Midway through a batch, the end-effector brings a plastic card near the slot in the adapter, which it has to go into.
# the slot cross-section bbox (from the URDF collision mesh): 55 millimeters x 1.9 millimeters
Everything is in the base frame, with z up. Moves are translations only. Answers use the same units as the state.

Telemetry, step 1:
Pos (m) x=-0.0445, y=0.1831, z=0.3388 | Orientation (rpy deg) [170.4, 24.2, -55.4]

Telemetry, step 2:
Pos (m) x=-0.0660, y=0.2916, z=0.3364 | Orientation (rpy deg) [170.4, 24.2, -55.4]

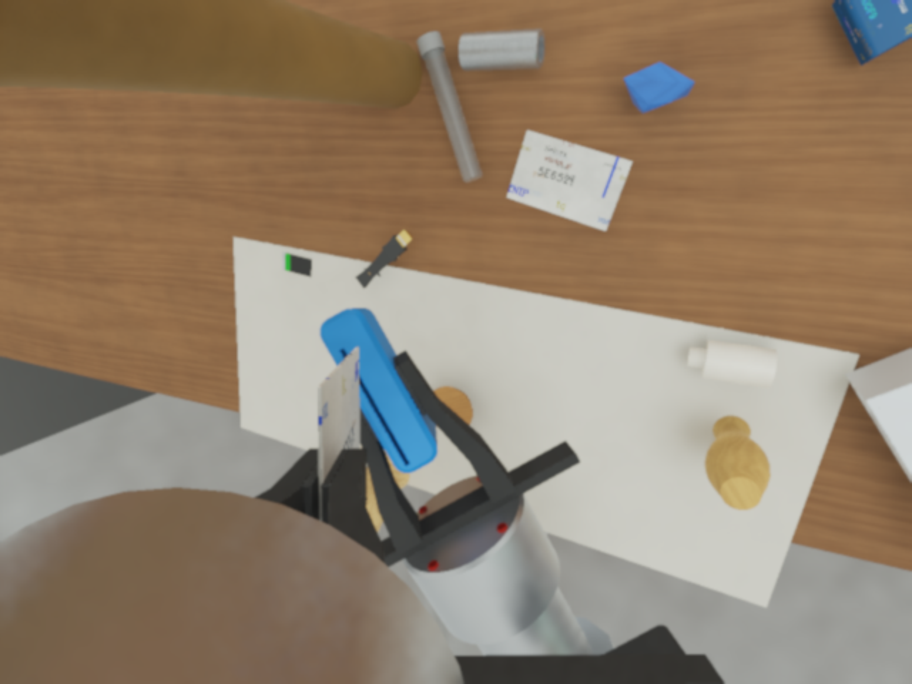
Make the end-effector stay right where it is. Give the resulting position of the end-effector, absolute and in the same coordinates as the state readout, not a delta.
x=-0.0660, y=0.2916, z=0.3364

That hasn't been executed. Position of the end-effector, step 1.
x=-0.0445, y=0.1831, z=0.3388
